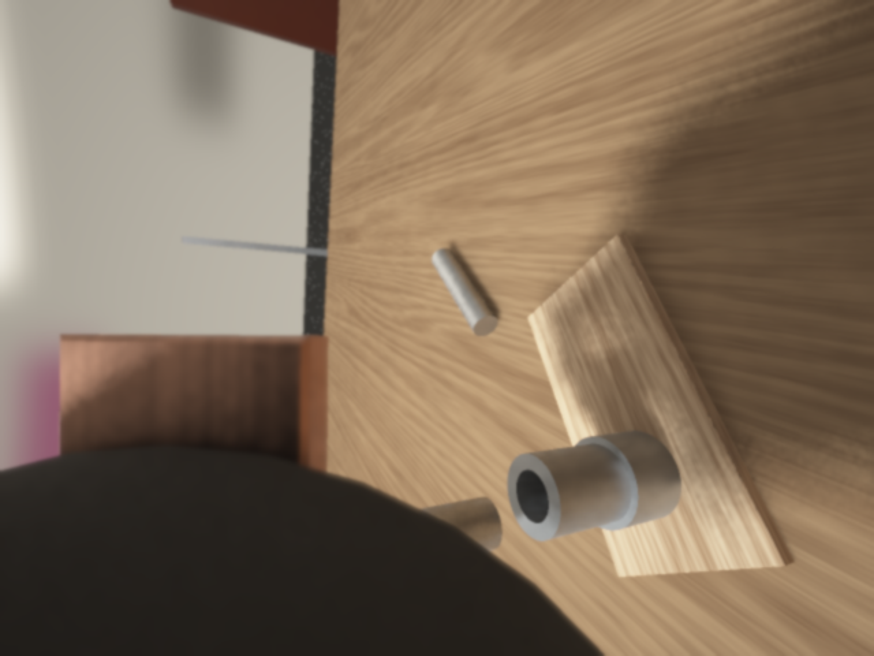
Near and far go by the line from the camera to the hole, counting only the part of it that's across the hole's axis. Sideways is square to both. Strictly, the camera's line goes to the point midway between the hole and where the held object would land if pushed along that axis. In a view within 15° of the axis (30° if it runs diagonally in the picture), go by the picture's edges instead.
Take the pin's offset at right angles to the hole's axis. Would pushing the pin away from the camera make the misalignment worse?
Yes

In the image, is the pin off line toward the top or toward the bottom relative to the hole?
Toward the bottom

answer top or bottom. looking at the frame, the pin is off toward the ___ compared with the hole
bottom
